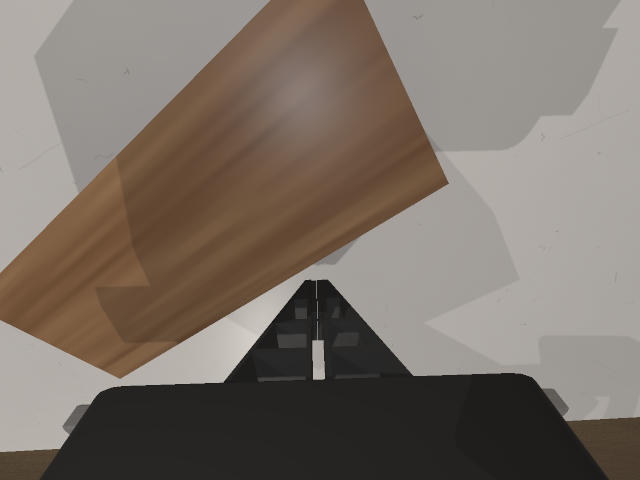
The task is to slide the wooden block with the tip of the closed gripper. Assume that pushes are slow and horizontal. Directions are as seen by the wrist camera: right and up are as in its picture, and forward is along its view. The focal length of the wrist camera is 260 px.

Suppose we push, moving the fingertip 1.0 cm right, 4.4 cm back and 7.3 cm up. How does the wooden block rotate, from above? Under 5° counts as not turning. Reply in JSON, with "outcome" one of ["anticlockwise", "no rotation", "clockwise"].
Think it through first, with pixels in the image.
The push goes from (316, 293) to (350, 73).
In the image, it goes mostly up.
The center of mass is at (211, 211). Projected to the push's height, it's at (221, 198).
The push's line passes right of the center of mass.
Pushing up, right of the center of mass, turns it counterclockwise.
Answer: {"outcome": "anticlockwise"}

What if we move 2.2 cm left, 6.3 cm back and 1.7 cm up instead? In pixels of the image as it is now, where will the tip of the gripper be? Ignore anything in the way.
(210, 275)

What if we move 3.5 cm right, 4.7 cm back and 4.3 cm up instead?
(440, 175)

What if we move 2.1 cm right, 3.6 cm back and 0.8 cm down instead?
(380, 342)
